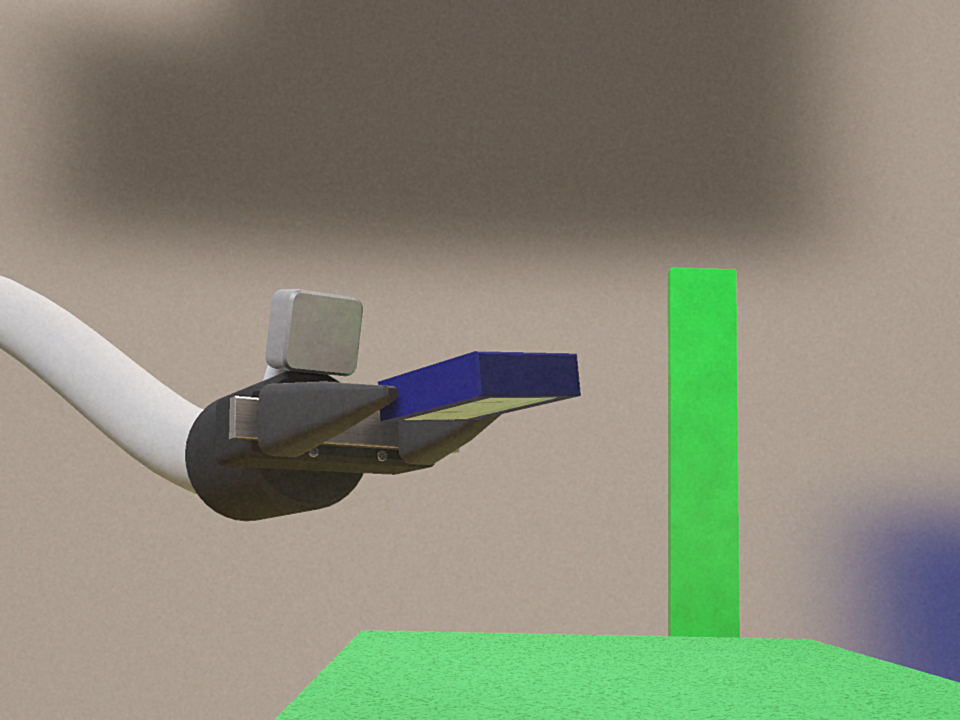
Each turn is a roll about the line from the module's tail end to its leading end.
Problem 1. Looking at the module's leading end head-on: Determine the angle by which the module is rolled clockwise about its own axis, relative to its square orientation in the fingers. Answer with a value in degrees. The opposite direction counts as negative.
-5
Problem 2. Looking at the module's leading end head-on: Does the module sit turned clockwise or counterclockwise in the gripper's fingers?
counterclockwise
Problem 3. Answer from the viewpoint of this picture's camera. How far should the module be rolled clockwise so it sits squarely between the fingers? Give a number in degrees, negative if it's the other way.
+5
